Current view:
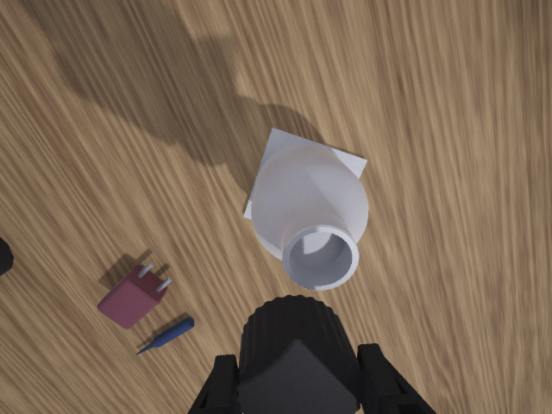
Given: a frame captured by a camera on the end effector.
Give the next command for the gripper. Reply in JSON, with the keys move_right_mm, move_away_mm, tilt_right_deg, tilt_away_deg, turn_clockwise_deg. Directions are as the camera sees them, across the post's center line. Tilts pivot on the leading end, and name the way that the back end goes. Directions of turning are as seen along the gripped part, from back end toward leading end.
{"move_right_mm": 15.1, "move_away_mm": -20.1, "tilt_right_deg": -5, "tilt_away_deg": 6, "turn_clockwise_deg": 0}
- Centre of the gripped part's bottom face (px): [292, 340]
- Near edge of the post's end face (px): [316, 227]
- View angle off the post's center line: 34 degrees
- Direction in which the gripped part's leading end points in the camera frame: [-0.02, -0.25, 0.97]
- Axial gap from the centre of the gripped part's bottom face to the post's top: 20.0 mm
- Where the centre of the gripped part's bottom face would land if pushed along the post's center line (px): [290, 302]
